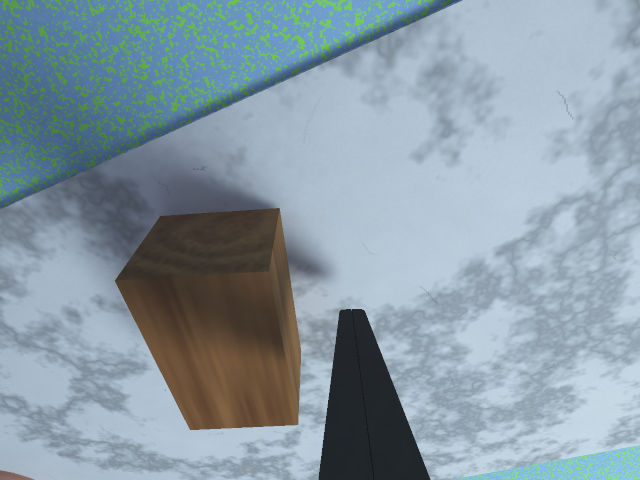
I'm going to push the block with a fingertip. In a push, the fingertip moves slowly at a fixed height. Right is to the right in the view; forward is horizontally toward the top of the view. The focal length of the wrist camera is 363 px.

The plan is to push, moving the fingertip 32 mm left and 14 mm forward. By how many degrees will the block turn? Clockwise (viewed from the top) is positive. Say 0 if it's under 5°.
-22

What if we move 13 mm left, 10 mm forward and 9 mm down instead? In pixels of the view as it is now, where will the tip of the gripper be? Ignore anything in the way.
[315, 274]

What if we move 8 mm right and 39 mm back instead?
[365, 380]

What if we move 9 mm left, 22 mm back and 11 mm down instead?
[324, 332]

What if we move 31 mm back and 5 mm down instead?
[346, 359]

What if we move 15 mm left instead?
[310, 313]
